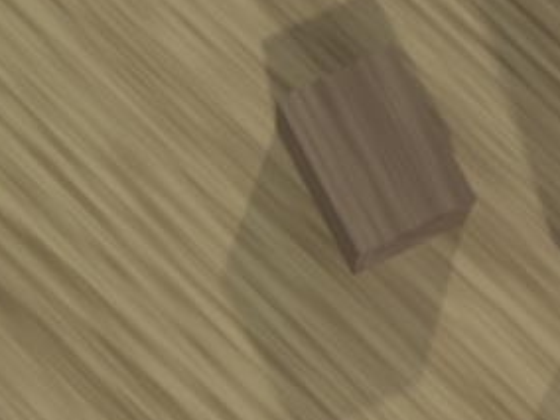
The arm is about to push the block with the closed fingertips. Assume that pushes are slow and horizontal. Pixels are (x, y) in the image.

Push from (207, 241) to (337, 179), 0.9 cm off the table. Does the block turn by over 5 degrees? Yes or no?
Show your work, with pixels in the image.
In the image, it goes mostly right.
The center of mass is at (372, 161).
The push's line passes through the center of mass.
Pushing right, through the center of mass, slides it with almost no turn.
Answer: No
